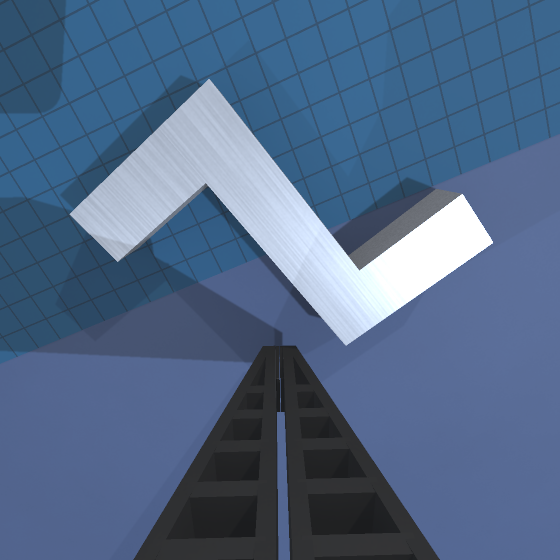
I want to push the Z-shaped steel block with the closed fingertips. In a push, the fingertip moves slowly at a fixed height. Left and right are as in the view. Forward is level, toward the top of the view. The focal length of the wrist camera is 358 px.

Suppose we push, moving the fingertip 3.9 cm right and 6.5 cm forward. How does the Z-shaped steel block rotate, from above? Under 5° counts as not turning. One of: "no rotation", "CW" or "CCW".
CCW
